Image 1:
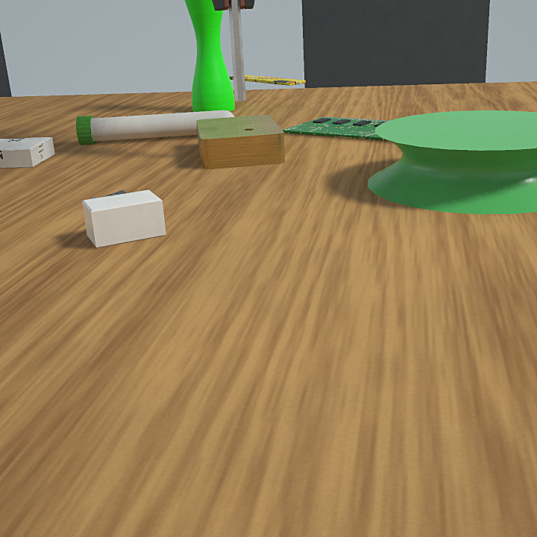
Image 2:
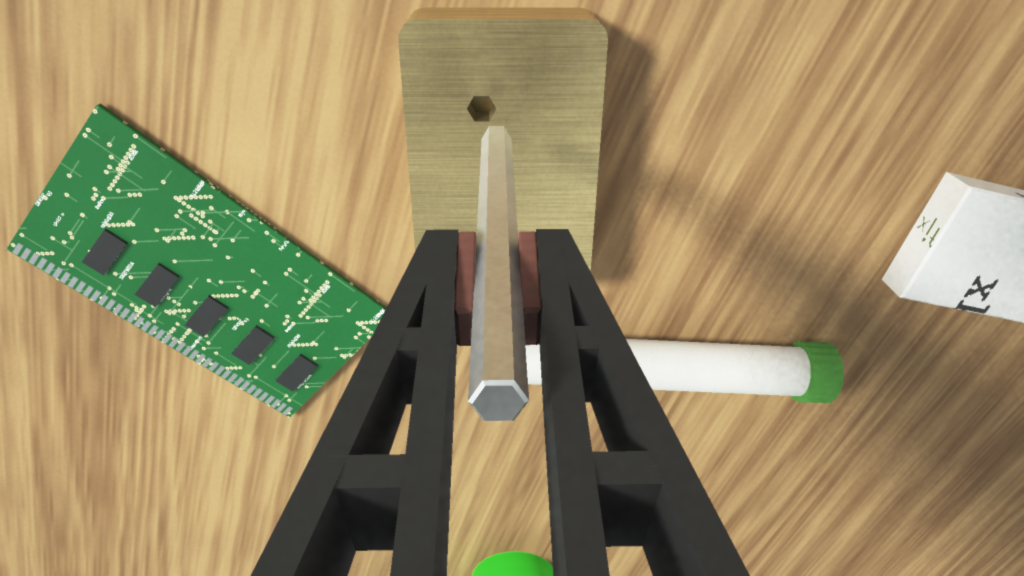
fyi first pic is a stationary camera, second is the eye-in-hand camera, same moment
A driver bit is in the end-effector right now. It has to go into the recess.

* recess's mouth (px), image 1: (248, 129)
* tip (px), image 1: (240, 101)
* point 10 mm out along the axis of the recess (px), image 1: (247, 109)
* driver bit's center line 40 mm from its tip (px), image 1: (234, 16)
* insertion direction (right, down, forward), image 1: [0.05, 0.93, 0.36]
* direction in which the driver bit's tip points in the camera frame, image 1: [0.05, 0.93, 0.36]
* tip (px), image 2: (496, 138)
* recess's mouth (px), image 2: (481, 108)
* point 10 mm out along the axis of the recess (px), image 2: (480, 123)
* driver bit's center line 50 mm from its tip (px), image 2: (497, 269)
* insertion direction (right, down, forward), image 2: [-0.02, -0.51, 0.86]
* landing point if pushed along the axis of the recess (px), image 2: (496, 116)
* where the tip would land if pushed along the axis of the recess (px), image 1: (242, 129)

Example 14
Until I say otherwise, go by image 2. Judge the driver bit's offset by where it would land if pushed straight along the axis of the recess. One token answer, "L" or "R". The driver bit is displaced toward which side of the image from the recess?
R

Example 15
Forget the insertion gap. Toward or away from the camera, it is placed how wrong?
Too far away from the camera
